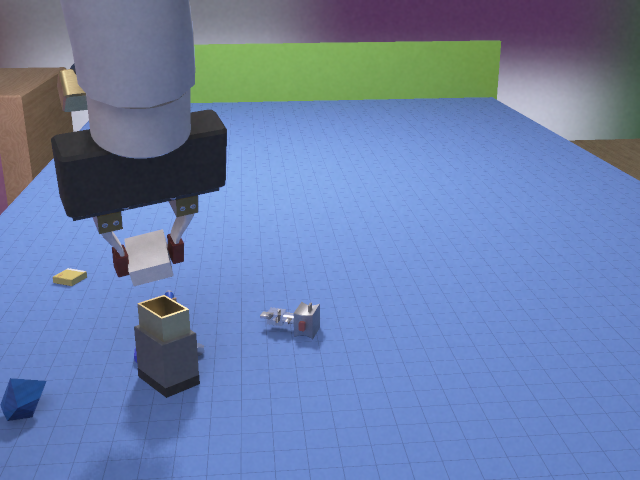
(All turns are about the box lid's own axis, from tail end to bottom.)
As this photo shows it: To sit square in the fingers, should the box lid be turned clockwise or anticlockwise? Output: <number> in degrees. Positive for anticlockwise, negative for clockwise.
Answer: 11
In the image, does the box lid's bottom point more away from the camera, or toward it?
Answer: away
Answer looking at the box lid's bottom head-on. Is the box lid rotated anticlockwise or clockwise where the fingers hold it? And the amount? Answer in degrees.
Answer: anticlockwise, 11°
